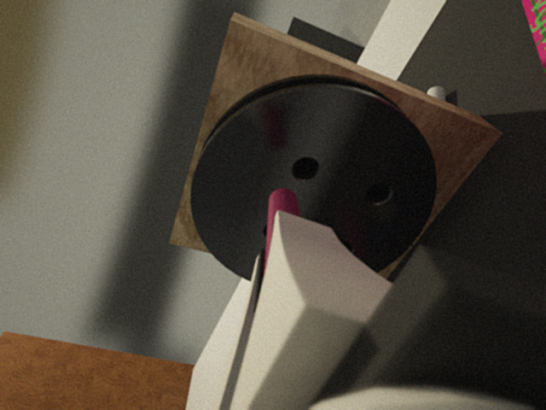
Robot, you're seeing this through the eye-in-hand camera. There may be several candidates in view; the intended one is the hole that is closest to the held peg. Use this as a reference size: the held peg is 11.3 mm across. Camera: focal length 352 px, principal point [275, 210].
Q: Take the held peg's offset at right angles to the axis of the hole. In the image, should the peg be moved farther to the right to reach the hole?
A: Yes
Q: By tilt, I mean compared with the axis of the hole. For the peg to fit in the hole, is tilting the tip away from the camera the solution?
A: No
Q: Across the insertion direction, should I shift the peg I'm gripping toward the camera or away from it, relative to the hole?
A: I should shift it away from the camera.
